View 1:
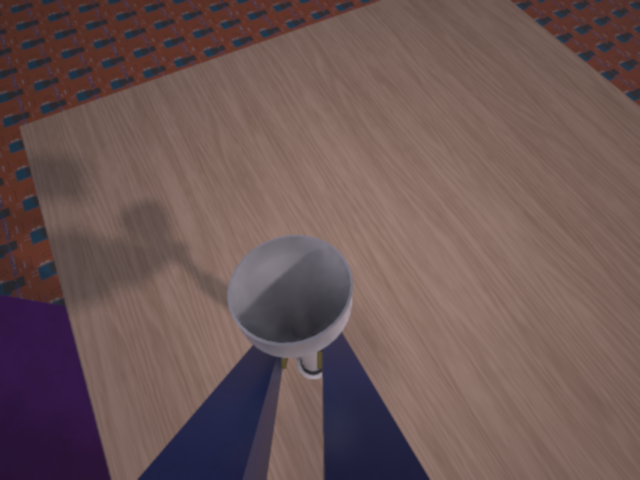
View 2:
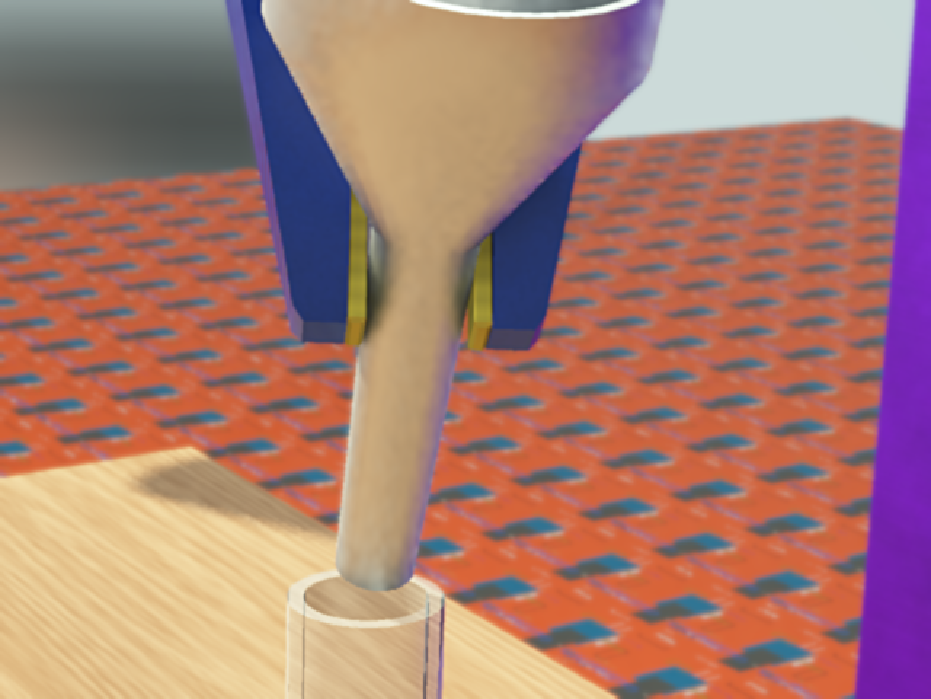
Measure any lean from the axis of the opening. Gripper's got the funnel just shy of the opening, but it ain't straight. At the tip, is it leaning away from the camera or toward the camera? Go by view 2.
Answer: Away

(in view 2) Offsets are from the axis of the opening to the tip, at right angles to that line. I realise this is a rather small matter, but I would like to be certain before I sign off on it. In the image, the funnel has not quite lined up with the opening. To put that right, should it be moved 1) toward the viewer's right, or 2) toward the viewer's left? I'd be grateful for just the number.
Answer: 2

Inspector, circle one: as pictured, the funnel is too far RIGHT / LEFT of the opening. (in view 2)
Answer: Right

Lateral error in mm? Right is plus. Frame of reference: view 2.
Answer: 1 mm

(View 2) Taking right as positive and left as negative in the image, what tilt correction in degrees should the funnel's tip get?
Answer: 6°

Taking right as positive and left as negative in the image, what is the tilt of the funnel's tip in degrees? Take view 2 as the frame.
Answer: -6°

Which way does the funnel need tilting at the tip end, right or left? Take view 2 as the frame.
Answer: Right
